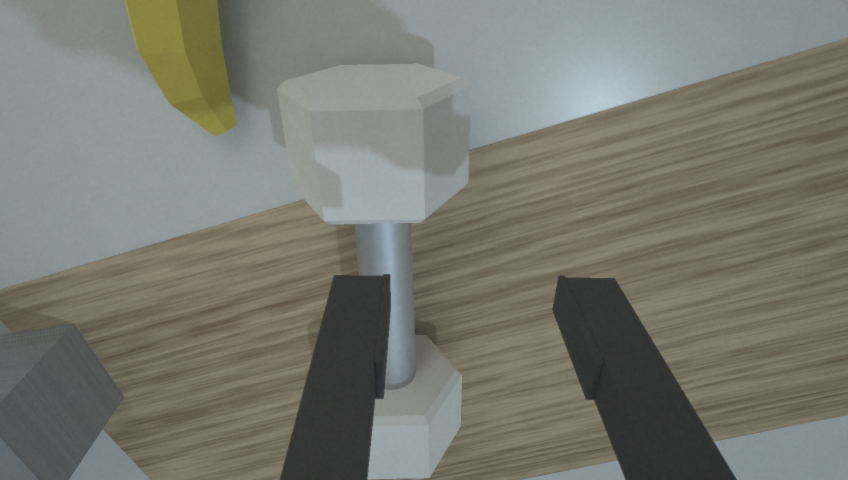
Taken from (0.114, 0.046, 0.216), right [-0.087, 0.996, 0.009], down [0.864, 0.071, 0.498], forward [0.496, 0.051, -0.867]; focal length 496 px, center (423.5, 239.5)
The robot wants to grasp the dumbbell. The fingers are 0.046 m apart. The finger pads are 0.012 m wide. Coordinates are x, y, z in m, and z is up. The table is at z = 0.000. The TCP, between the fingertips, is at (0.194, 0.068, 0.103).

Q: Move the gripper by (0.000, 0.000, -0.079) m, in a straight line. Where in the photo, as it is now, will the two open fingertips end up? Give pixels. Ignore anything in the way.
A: (400, 179) and (509, 180)

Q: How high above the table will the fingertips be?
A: 0.024 m

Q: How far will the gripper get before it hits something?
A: About 0.042 m
